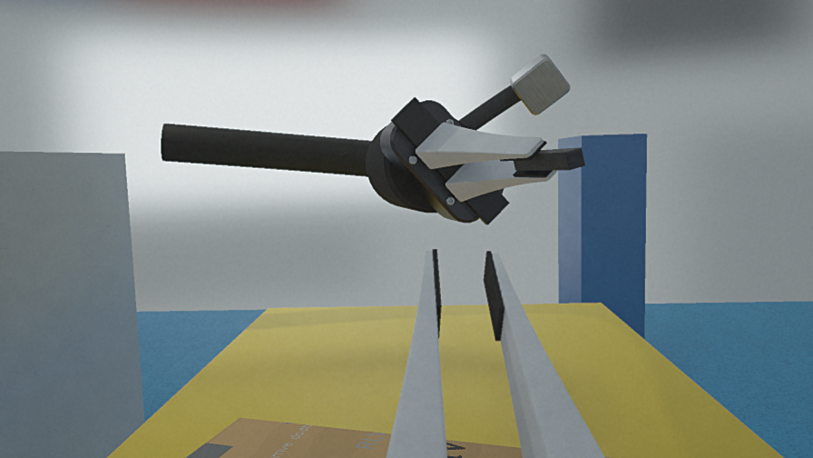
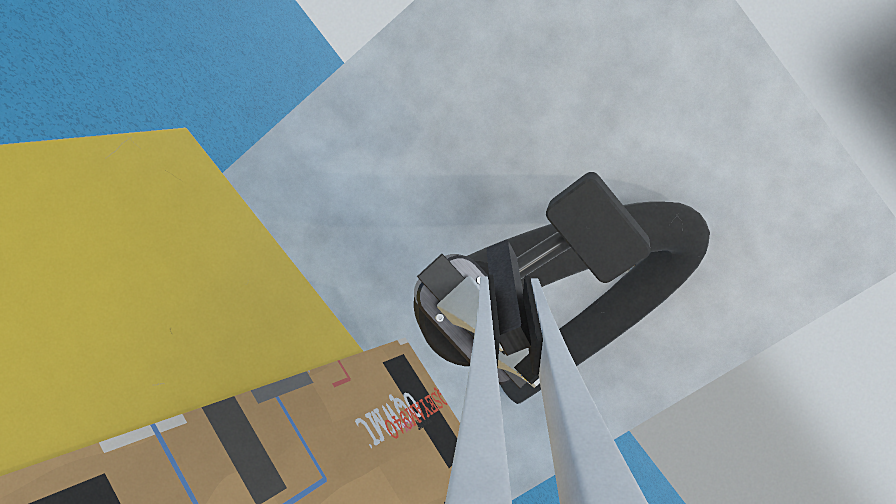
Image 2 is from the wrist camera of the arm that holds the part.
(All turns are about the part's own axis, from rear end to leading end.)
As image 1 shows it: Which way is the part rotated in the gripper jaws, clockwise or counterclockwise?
Clockwise
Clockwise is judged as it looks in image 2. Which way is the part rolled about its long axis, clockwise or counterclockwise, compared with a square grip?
Counterclockwise
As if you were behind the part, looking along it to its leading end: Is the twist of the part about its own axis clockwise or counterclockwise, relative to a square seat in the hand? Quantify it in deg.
Counterclockwise, 29°
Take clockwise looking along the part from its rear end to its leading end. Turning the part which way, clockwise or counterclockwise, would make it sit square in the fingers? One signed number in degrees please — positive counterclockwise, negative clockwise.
-29
